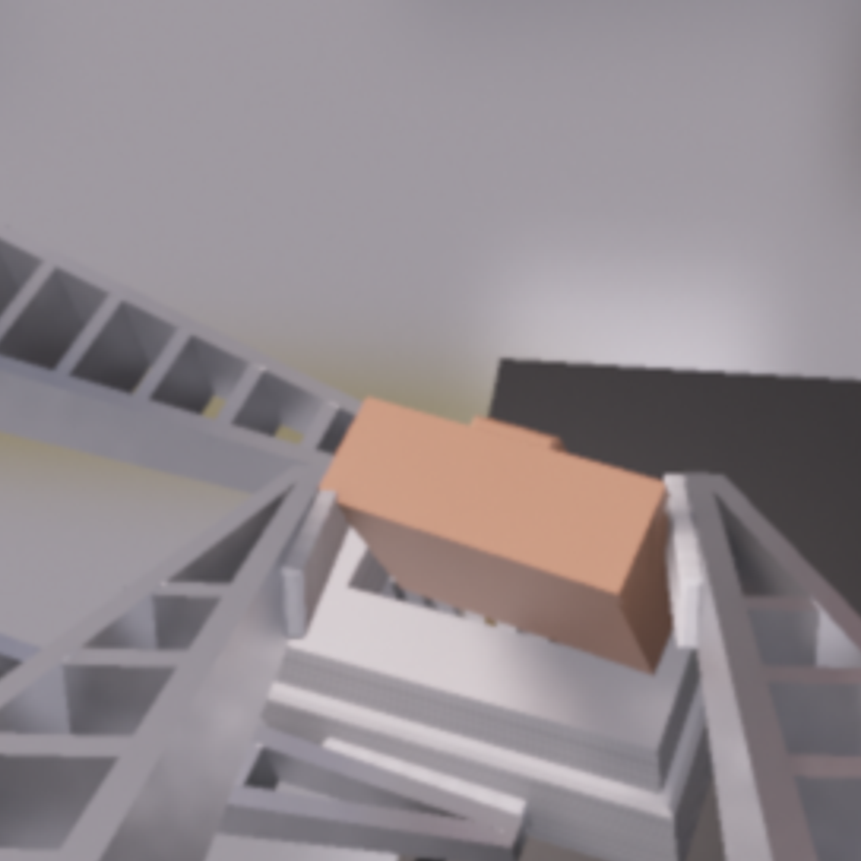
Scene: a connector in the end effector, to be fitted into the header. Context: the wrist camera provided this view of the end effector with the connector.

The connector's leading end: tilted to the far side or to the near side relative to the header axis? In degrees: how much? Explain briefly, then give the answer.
Leading end at (544, 587)
10 mm back along its center line: (514, 538)
If it were straight, that would be at (530, 519)
The difference has a component of 13.2 px to the near side
At about 10.26 px/mm, that's 13.2 / 10.26 = 1.3 mm
Its back end leans asin(1.3 / 10) = 7° that way, so its leading end points to the far side
=> Far side, 7°

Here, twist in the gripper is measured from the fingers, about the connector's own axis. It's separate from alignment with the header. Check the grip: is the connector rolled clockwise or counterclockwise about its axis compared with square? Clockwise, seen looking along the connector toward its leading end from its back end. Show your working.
Across its leading end, its midline runs from (523, 632) to (563, 544)
Square in the fingers, that would run from (542, 634) to (545, 542)
So it's rolled about 23° clockwise
=> Clockwise

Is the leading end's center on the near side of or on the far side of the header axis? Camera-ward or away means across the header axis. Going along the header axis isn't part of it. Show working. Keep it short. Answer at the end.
Leading end at (544, 587), header at (488, 579)
Gap along the axis ≈ 3.9 mm
Pushed straight in, it lands at (548, 611)
Its miss has a component of 44.7 px to the near side
Scale that way ≈ 9.55 px/mm
Offset = 44.7 / 9.55 = 4.7 mm
=> Near side

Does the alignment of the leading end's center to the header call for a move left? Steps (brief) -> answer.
Leading end at (544, 587), header at (488, 579)
Gap along the axis ≈ 3.9 mm
Pushed straight in, it lands at (548, 611)
Its miss has a component of 51.3 px right
Scale that way ≈ 11.36 px/mm
Offset = 51.3 / 11.36 = 4.5 mm
=> Yes

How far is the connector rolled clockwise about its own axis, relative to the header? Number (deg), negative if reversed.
6

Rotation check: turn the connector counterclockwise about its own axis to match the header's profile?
Yes

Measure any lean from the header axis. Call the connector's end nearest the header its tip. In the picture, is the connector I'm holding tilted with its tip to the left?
No

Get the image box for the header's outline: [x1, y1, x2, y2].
[345, 509, 634, 655]

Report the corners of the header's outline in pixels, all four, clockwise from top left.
(385, 509), (634, 570), (602, 655), (345, 587)

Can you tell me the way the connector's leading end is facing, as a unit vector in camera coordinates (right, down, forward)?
[0.24, 0.47, 0.85]
